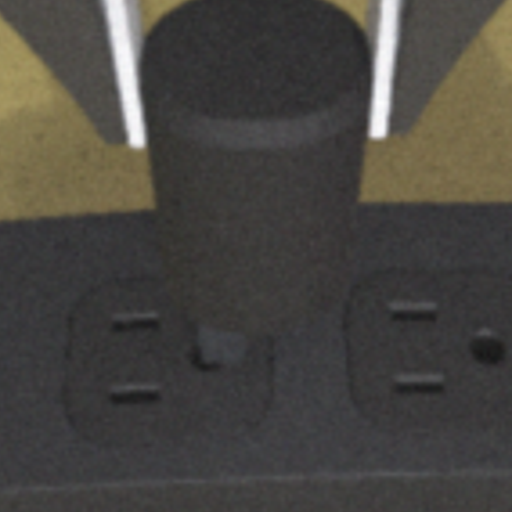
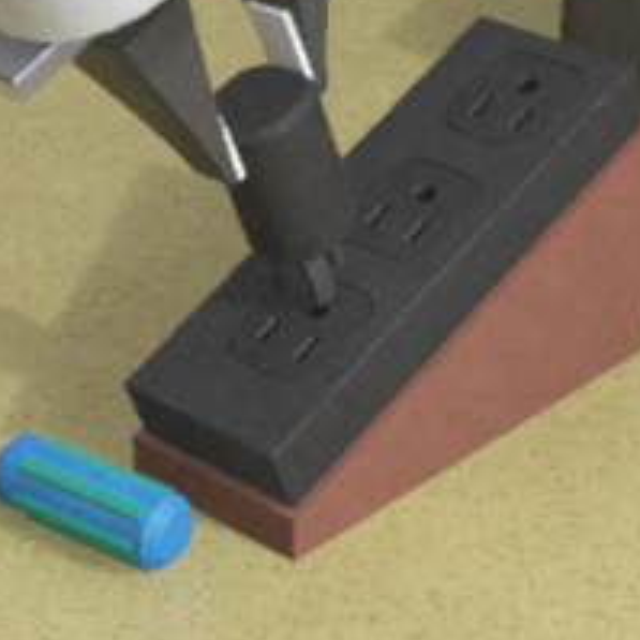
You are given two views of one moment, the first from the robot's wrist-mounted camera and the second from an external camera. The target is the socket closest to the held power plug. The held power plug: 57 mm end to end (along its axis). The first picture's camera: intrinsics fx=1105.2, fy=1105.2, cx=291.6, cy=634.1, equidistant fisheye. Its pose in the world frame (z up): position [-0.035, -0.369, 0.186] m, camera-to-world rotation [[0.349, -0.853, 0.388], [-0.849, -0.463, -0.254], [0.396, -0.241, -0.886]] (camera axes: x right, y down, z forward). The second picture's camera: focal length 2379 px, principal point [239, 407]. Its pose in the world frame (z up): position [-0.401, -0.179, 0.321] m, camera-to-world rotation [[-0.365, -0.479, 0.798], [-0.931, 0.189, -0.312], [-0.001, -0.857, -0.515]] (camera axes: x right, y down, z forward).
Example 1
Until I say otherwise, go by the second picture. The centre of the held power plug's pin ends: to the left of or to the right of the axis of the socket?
right

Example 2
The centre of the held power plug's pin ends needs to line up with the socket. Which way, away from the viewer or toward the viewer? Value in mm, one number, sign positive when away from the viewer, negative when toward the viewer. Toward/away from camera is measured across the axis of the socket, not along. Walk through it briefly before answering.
The second picture: tip at [321, 276], socket at [300, 325]
The first picture: tip at [256, 322], socket at [168, 356]
Let g be the gap along the axis, d the offset away from the second picture's camera, and s the offset to the right in the second picture
s ≈ 8.7 mm
In the second picture it looks 9.3 mm out along the axis: 0.71 g + 0.7 d - 0.01 s = 9.3
In the first picture it looks 14.1 mm across the axis (right is positive): 0.71 d + 0.7 s = 14.1
Solving: g = 2.1 mm, d = 11.3 mm
Answer: -11.3

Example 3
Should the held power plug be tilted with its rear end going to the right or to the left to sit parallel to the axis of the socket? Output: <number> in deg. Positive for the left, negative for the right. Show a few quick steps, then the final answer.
Tip at [321, 276]
50 mm back along its center line: [264, 121]
If it were straight, that would be at [266, 126]
The difference has a component of 0.1 px to the left
At about 4.41 px/mm, that's 0.1 / 4.41 = 0.0 mm
Its rear end leans asin(0.0 / 50) = 0° that way
Answer: 0
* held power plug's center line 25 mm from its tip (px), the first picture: [256, 223]
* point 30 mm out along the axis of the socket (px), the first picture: [146, 245]
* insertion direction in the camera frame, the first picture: [-0.01, 0.25, 0.97]
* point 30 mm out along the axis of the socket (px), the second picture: [267, 238]
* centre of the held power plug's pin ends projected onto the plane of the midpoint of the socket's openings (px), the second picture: [323, 282]
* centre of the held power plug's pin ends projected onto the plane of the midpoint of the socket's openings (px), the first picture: [257, 329]
